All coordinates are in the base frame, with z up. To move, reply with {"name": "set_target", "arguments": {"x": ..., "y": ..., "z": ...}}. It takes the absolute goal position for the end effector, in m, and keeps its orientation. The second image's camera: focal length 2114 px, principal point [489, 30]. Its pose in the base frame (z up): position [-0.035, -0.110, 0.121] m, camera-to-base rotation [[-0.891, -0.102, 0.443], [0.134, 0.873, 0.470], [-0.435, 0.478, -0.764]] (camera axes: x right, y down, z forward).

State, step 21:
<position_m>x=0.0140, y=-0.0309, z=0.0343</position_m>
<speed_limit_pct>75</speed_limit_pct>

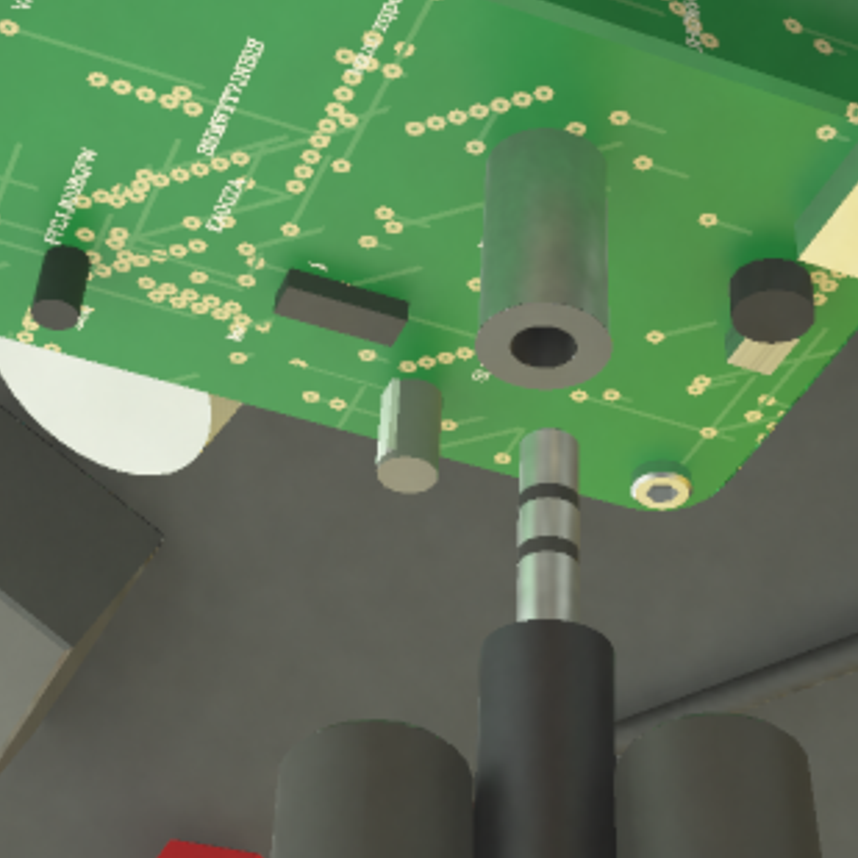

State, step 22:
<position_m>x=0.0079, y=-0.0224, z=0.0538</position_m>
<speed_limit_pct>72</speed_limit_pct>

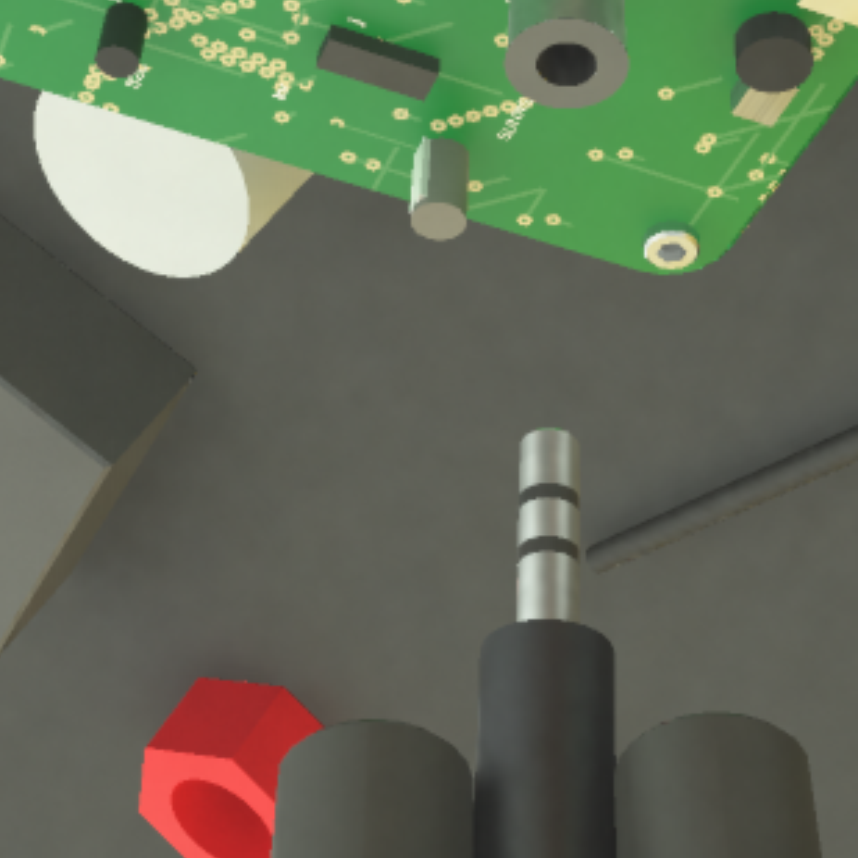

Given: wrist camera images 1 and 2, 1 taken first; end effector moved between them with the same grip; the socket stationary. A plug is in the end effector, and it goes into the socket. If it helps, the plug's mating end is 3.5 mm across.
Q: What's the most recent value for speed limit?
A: 72%
